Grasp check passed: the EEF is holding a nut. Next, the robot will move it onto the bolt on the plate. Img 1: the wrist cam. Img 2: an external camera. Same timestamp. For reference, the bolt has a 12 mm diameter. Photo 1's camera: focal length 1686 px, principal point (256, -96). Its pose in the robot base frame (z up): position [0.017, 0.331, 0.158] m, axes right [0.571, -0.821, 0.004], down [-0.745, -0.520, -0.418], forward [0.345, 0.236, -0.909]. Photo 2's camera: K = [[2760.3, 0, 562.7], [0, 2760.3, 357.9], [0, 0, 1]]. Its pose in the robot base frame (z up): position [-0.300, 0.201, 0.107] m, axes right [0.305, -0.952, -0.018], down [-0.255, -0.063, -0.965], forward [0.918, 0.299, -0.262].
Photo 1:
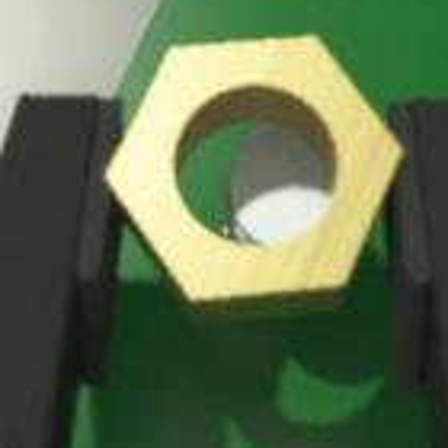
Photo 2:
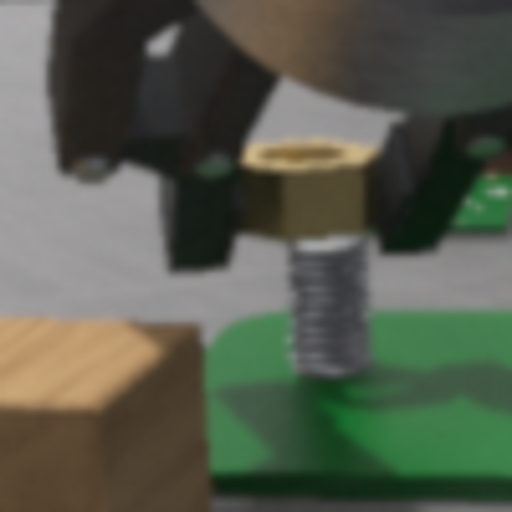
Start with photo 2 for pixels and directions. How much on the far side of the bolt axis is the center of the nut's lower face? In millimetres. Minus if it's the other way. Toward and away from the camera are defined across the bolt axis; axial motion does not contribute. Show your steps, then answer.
Photo 2: lower end at (304, 226), bolt at (326, 238)
Photo 1: lower end at (253, 198), bolt at (295, 185)
Let g be the gap along the axis, d the offset away from photo 2's camera, and s the offset to the right in photo 2
s ≈ -3.0 mm
In photo 2 it looks 1.8 mm out along the axis: 0.98 g + 0.22 d = 1.8
In photo 1 it looks -1.3 mm out along the axis: 0.26 g + 0.96 d - 0.1 s = -1.3
Solving: g = 2.4 mm, d = -2.3 mm
Answer: -2.3
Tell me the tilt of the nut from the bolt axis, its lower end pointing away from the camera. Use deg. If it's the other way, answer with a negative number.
0
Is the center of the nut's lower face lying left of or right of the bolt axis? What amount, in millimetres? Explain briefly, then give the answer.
Lower end at (304, 226), bolt at (326, 238)
Gap along the axis ≈ 2.3 mm
Pushed straight on, it lands at (304, 242)
Its miss has a component of 21.7 px left
Scale that way ≈ 7.18 px/mm
Offset = 21.7 / 7.18 = 3.0 mm
Answer: left, 3.0 mm
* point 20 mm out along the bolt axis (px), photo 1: (302, 111)
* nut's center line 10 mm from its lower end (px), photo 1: (255, 164)
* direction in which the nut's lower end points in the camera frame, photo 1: [-0.01, 0.41, 0.91]
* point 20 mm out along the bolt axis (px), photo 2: (320, 96)
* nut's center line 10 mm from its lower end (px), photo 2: (301, 155)
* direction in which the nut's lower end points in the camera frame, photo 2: [0.01, 0.96, 0.26]
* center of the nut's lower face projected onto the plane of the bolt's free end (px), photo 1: (253, 205)
